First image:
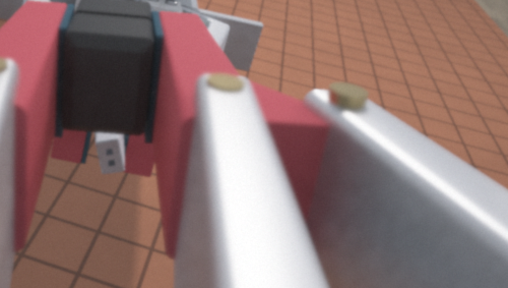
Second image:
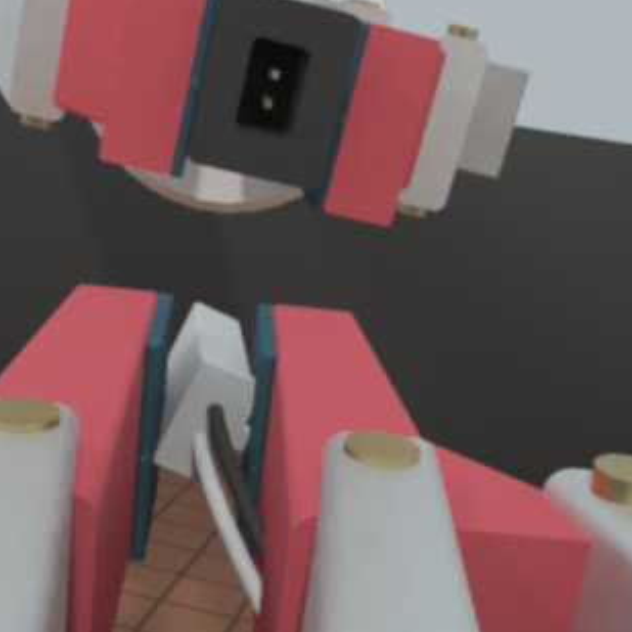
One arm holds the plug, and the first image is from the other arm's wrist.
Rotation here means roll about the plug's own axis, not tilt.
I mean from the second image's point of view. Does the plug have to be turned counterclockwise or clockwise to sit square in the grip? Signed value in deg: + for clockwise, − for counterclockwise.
-21

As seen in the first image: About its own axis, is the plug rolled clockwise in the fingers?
no

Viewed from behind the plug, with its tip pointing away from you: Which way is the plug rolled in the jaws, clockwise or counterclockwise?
clockwise
